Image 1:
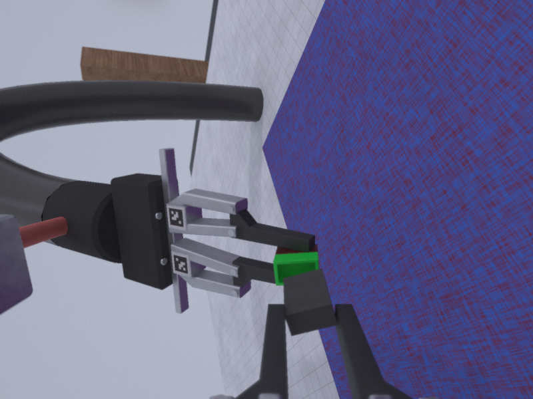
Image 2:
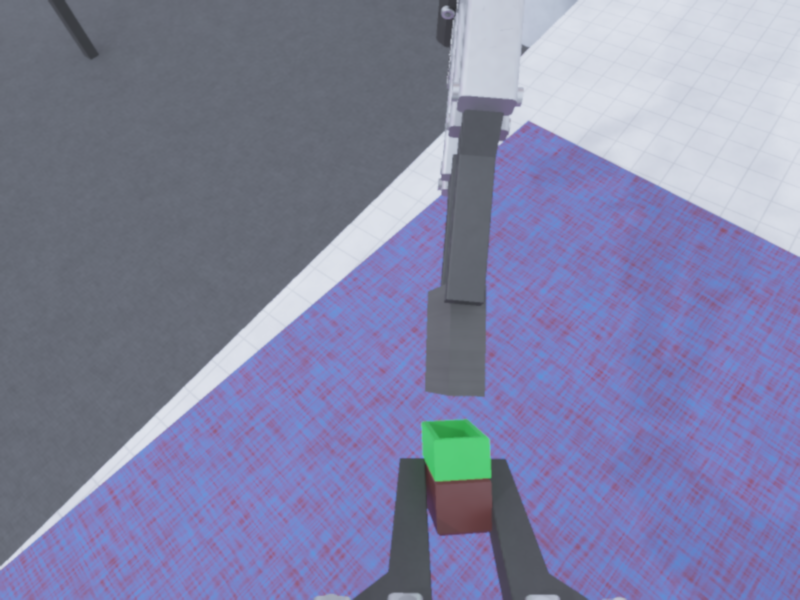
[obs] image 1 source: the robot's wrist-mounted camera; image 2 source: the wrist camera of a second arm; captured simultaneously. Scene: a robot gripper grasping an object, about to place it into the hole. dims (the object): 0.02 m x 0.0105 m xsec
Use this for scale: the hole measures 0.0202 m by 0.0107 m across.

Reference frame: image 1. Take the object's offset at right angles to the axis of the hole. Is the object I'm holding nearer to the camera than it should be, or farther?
It's farther than it should be.
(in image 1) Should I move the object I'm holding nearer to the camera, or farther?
I should move it nearer.
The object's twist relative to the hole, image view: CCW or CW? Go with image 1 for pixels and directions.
CCW
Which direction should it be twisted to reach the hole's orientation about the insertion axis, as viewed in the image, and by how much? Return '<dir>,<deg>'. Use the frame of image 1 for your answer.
clockwise,10
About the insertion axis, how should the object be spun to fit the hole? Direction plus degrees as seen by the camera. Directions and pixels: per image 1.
CW 10°
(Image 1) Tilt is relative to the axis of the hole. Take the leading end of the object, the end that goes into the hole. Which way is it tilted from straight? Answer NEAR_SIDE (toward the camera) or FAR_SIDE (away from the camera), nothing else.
NEAR_SIDE
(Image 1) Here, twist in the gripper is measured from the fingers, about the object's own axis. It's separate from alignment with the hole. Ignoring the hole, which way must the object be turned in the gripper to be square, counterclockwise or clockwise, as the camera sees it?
It must be turned clockwise in the gripper.
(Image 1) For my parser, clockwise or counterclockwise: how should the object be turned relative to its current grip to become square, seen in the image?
clockwise
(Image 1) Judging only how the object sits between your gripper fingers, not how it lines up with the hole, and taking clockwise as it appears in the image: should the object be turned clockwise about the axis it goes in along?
Yes
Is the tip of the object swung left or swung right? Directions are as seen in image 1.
It's swung left.
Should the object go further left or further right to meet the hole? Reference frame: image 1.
left
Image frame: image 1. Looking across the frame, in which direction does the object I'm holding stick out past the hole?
To the right.
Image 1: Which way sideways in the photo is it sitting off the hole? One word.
right
